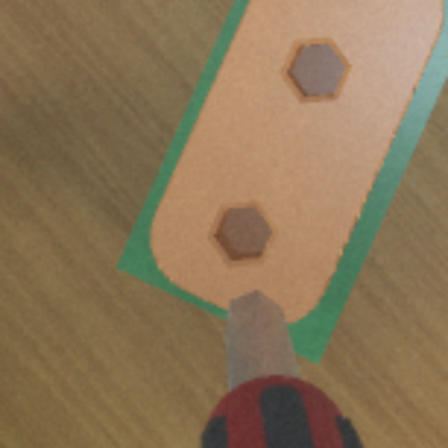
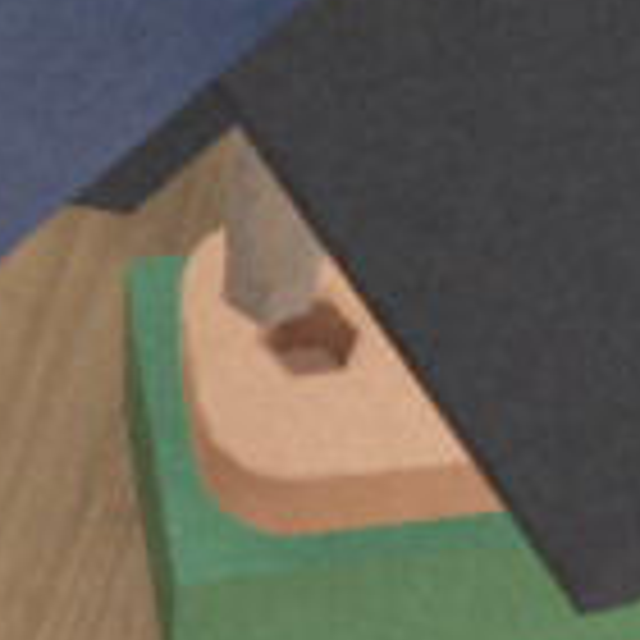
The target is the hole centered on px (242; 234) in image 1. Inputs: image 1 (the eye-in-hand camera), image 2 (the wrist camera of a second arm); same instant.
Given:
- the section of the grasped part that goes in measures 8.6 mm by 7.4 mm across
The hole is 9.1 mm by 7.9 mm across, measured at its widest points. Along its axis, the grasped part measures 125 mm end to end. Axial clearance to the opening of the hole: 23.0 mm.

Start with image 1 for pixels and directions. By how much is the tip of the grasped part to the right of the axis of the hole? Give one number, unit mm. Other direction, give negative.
+4

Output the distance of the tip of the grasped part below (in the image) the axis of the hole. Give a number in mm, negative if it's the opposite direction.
+9

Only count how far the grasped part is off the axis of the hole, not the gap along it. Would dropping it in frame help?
No

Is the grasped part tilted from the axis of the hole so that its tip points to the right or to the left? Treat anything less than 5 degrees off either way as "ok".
left

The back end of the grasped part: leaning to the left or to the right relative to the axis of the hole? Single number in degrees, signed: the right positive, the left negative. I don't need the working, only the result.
+9

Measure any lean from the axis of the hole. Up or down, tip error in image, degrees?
Up 4°

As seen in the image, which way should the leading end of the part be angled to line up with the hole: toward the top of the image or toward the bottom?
bottom

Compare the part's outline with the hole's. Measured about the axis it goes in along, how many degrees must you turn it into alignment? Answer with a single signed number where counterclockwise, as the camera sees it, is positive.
-16 degrees
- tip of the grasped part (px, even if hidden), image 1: (253, 318)
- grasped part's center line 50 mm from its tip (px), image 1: (271, 419)
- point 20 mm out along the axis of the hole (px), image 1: (225, 248)
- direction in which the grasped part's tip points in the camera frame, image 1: [0.00, -0.03, 1.00]
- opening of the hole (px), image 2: (312, 332)
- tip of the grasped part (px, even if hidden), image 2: (267, 283)
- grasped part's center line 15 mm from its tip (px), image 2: (282, 212)
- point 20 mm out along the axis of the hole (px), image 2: (328, 216)
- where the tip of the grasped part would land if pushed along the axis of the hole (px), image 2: (253, 413)
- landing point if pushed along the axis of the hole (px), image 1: (270, 296)
